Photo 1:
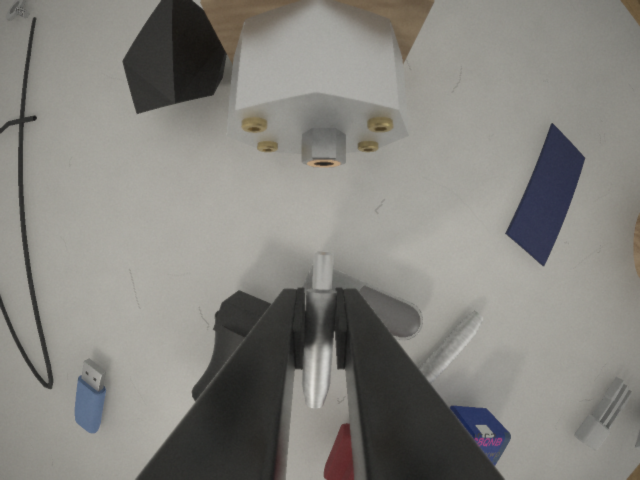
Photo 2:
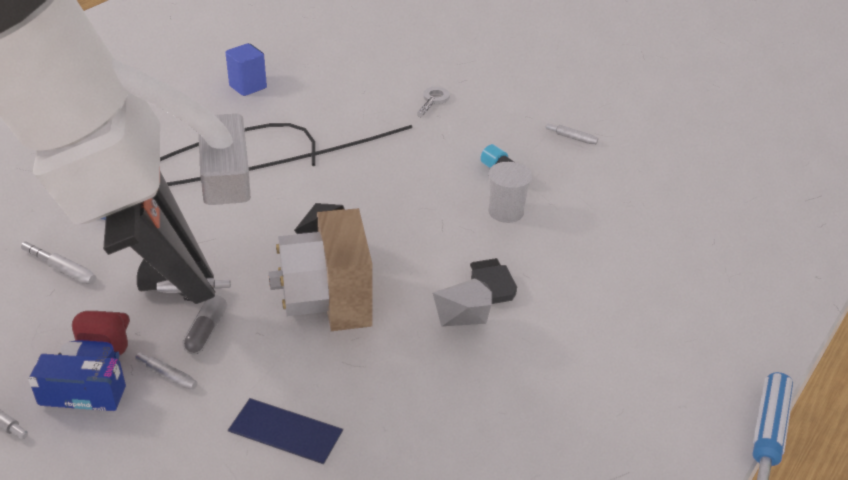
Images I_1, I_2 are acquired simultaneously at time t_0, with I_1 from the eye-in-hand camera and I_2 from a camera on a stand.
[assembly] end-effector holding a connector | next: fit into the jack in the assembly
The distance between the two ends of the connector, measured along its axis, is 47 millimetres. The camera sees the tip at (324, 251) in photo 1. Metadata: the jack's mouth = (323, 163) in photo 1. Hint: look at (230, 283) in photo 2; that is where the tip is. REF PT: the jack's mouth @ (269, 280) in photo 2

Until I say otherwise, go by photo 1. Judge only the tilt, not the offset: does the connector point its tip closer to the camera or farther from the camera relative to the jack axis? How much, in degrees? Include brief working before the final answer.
If it were straight, the connector would be seen about 94° from end-on
It's seen about 92° from end-on
Its tail end leans 94 - 92 = 2° closer to the camera, so its tip points farther from the camera
Final answer: farther, 2 degrees

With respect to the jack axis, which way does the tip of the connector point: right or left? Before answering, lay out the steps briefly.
Tip at (324, 251)
30 mm back along its center line: (317, 354)
If it were straight, that would be at (323, 353)
The difference has a component of 6.1 px left
At about 3.44 px/mm, that's 6.1 / 3.44 = 1.8 mm
Its tail end leans asin(1.8 / 30) = 3° that way, so its tip points right
Final answer: right

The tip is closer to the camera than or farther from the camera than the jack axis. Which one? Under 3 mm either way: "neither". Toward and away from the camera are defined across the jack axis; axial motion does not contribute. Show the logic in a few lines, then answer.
Photo 1: tip at (324, 251), jack at (323, 163)
Photo 2: tip at (230, 283), jack at (269, 280)
Let g be the gap along the axis, d the offset away from photo 1's camera, and s the offset to the right in photo 1
s ≈ 0.1 mm
In photo 1 it looks 24.0 mm out along the axis: 0.97 g + 0.22 d = 24.0
In photo 2 it looks -1.0 mm across the axis (down is positive): 0.75 d + 0.66 s = -1.0
Solving: g = 25.1 mm, d = -1.4 mm
Final answer: neither

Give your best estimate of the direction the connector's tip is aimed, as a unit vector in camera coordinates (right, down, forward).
[0.06, -1.00, 0.01]

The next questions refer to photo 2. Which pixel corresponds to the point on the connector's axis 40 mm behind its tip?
(168, 286)

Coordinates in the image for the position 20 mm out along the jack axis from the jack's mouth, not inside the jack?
(238, 284)

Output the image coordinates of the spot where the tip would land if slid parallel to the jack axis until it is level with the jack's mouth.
(269, 279)

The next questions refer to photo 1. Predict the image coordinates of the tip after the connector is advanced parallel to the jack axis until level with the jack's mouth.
(324, 162)

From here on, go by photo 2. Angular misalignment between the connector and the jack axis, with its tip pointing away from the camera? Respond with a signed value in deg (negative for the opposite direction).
-1

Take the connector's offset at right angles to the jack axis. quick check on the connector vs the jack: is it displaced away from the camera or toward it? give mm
toward the camera, 1.0 mm

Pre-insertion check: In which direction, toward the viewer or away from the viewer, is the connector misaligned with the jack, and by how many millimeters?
Toward the viewer, 1.0 mm
